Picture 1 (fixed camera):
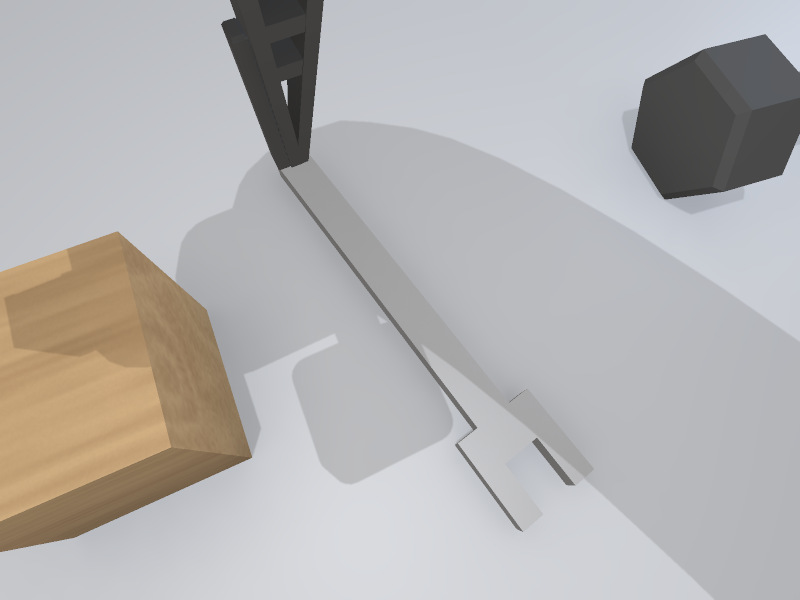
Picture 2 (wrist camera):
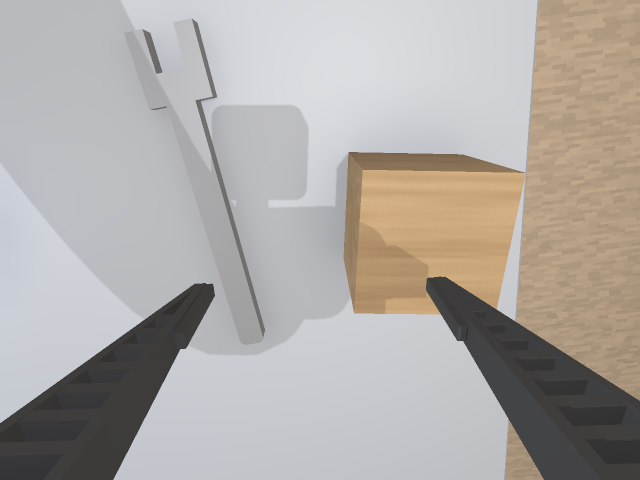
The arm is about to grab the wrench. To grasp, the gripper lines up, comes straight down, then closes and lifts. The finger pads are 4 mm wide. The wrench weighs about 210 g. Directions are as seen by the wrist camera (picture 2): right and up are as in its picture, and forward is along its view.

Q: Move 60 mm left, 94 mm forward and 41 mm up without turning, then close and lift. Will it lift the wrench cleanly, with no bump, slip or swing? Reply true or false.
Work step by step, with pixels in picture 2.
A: Open fingertips: (156, 190) and (265, 187)
Their height above the table: 4 mm
Way in: clear.
The fingers overlap it by 4 mm from their tips.
Width at the pads: 14 mm
Once gripped, the pads press on it about 10° from head-on.
Weight: about 210 g
Center of mass: (210, 192), 2 mm horizontally from the middle of where it's gripped
The pads can hold that.
Answer: true

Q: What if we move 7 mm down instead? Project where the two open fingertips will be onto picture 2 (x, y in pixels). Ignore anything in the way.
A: (214, 313) and (425, 307)

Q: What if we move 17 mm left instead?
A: (156, 289) and (367, 283)

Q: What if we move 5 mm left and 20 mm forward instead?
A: (218, 281) and (394, 276)

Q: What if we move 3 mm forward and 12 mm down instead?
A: (217, 329) and (423, 323)
